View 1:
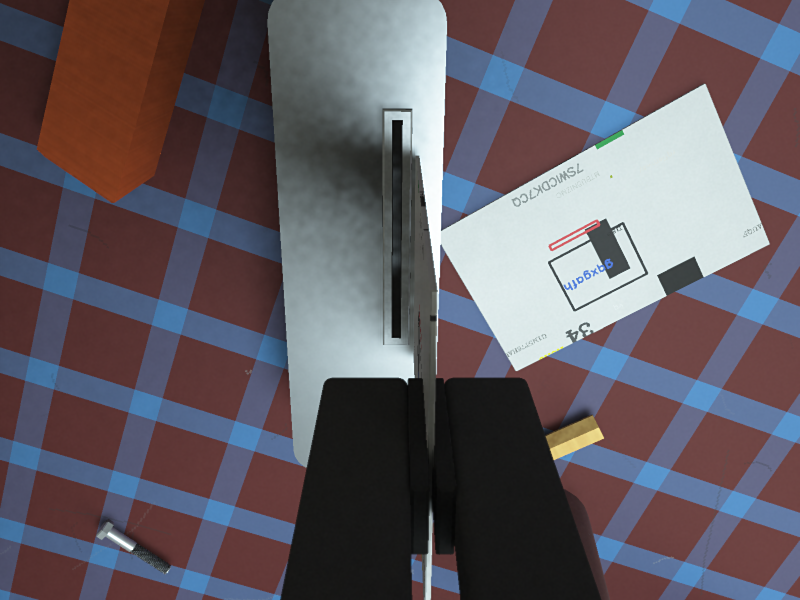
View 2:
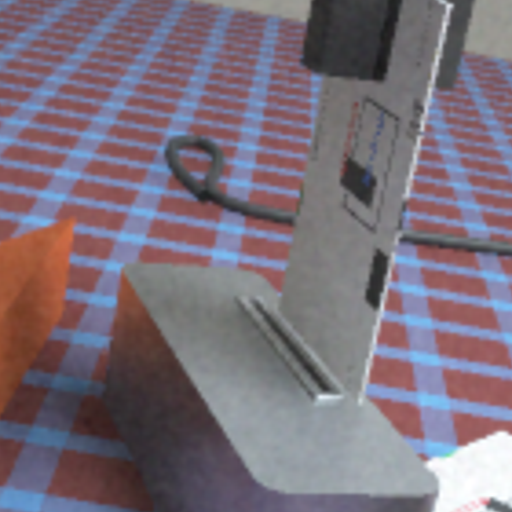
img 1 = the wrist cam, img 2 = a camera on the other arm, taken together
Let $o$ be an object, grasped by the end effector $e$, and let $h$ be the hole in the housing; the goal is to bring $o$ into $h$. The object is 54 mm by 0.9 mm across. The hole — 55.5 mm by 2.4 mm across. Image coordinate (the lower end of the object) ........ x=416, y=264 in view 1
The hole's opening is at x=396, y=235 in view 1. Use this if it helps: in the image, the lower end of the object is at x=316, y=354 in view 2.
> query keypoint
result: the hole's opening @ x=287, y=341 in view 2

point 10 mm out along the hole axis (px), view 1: x=396, y=248
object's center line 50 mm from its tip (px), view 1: x=422, y=355
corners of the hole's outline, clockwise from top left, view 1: x=392, y=119, x=402, y=119, x=400, y=338, x=391, y=338
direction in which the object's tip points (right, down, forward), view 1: [0.00, -0.39, 0.92]
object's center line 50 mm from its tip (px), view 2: x=360, y=145
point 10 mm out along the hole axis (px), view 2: x=295, y=302
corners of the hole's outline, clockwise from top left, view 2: x=247, y=298, x=256, y=298, x=333, y=391, x=322, y=391
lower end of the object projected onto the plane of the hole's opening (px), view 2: x=316, y=355
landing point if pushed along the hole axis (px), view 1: x=416, y=263
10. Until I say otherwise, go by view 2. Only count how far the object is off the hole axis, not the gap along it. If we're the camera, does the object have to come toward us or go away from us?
away from us
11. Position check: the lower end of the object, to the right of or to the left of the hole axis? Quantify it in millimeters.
right, 7 mm
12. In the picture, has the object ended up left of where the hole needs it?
No
